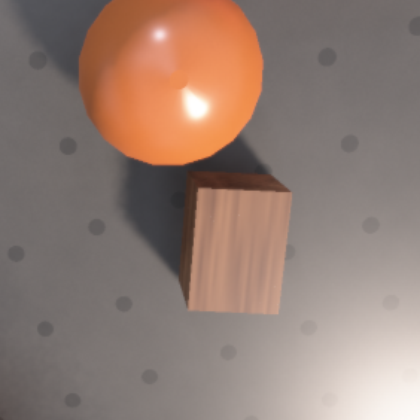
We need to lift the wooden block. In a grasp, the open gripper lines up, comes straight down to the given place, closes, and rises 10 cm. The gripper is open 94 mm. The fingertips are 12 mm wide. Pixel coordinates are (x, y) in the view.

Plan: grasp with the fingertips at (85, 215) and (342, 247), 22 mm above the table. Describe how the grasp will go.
It's held firmly, and lifts cleanly.
